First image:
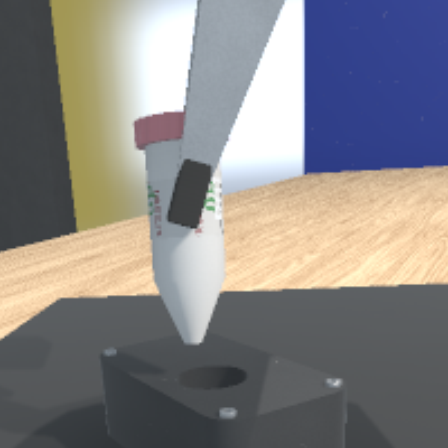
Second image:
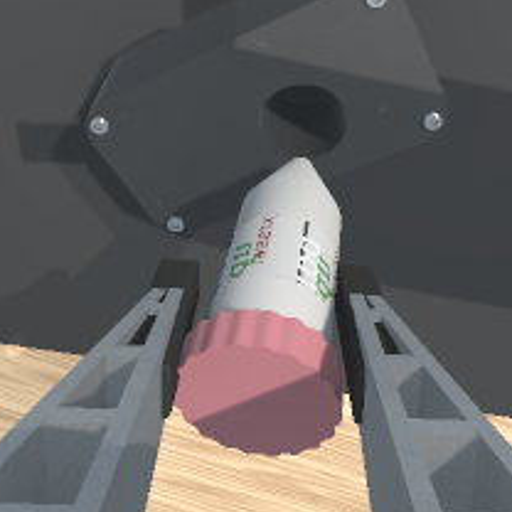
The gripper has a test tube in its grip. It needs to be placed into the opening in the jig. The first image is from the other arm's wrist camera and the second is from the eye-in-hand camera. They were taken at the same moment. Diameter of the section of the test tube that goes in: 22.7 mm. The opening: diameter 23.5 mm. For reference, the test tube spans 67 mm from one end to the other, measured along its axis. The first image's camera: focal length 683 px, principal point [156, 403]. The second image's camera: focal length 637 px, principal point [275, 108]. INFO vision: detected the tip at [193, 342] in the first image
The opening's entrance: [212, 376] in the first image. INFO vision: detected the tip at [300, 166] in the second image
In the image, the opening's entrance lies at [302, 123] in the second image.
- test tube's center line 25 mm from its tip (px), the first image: [188, 263]
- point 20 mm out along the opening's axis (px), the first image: [208, 317]
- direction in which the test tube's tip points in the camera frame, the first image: [0.07, 0.97, 0.23]
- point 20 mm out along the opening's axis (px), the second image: [304, 168]
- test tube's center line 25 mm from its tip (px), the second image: [288, 231]
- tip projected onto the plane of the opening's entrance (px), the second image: [299, 140]
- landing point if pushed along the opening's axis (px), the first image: [195, 377]
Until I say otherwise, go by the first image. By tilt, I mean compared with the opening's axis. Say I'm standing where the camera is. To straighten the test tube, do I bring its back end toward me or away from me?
Toward
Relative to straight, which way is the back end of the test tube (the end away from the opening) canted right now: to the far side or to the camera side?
Far side
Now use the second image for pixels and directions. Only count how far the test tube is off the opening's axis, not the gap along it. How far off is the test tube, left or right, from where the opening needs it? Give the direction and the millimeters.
1.0 mm left
